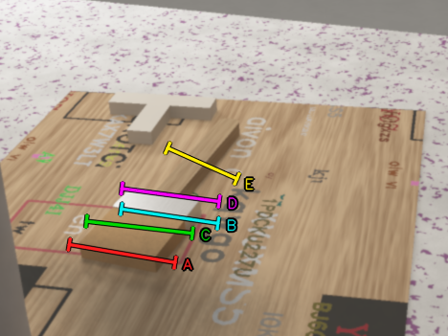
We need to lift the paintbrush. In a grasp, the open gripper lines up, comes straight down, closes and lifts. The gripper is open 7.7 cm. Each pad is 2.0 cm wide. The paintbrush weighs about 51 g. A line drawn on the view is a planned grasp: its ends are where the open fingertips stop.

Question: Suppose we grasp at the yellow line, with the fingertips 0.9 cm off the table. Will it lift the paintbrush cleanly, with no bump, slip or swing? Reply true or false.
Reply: true
